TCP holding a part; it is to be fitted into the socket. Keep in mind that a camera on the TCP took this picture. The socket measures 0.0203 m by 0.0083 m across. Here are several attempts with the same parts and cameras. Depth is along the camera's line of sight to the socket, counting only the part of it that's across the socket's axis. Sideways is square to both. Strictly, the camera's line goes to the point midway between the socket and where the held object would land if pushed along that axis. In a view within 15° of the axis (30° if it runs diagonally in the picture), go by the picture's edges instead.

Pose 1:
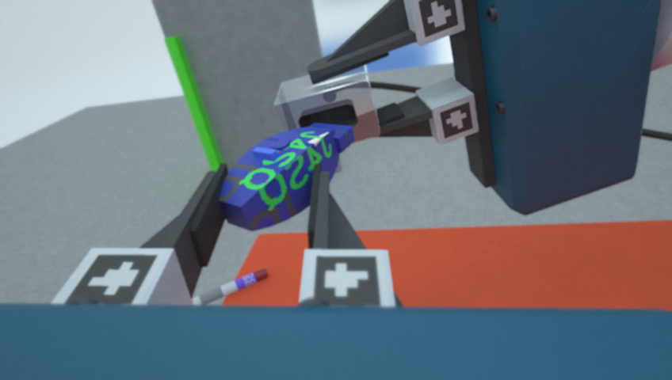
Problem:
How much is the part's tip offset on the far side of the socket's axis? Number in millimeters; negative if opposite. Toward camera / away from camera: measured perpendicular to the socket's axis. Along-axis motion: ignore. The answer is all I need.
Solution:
+1
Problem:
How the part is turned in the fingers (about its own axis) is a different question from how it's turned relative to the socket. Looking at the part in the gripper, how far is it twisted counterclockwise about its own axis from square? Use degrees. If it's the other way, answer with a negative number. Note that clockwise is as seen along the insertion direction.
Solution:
+16
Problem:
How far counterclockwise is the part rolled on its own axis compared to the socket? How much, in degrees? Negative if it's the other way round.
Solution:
-2
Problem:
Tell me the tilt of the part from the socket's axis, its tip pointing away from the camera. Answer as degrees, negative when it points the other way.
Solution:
-9
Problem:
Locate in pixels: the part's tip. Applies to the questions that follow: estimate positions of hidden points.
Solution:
(334, 131)
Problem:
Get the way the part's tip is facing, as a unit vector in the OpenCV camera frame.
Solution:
[0.56, -0.57, 0.60]

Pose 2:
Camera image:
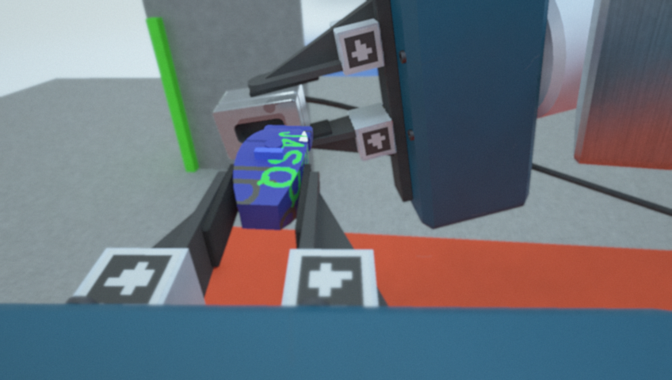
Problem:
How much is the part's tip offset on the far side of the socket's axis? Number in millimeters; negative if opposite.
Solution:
-11
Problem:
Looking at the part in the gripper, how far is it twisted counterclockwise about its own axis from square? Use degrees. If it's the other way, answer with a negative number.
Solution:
0
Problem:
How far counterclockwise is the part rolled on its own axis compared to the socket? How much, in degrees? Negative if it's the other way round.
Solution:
-9
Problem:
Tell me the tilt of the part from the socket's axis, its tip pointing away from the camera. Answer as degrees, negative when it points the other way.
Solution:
-1
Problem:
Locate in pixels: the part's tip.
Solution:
(289, 132)
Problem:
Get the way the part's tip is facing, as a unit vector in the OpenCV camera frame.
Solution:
[0.07, -0.58, 0.81]

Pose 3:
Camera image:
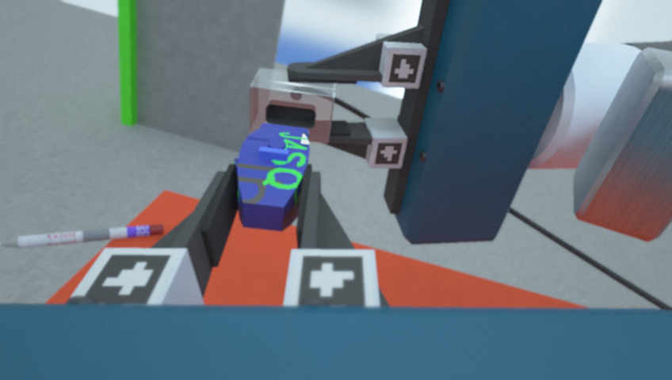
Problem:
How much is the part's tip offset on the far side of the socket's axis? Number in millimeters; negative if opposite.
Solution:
-3
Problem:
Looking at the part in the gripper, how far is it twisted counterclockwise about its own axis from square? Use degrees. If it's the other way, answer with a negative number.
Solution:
-8
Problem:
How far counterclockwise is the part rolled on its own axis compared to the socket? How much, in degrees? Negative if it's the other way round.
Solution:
0
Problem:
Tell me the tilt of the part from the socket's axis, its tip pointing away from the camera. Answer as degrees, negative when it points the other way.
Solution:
0
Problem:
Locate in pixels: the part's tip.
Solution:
(285, 132)
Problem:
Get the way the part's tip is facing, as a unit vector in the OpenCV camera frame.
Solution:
[0.01, -0.58, 0.81]

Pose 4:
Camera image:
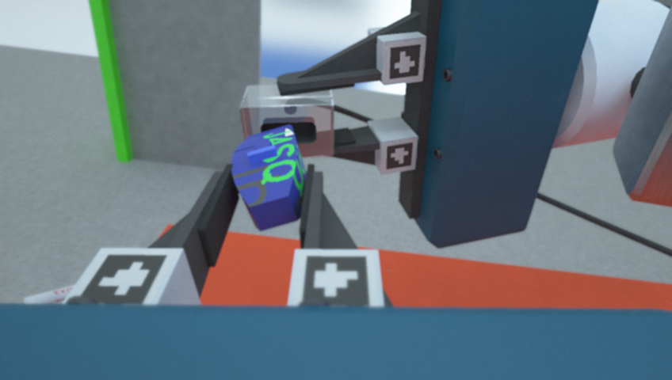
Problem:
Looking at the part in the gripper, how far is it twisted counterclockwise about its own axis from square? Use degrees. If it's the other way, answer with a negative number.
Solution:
+13
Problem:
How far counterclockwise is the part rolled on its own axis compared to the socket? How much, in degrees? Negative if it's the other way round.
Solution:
+13
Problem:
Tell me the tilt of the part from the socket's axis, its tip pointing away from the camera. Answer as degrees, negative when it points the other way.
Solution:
+3
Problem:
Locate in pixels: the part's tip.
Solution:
(271, 136)
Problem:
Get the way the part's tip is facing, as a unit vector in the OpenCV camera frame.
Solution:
[-0.16, -0.53, 0.83]
